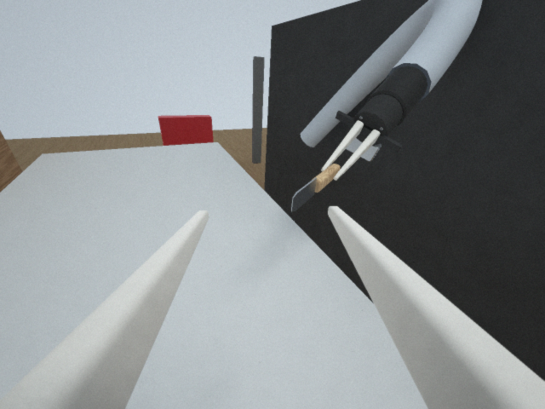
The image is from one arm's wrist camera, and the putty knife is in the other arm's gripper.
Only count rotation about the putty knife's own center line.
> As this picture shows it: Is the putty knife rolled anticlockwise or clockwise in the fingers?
Anticlockwise
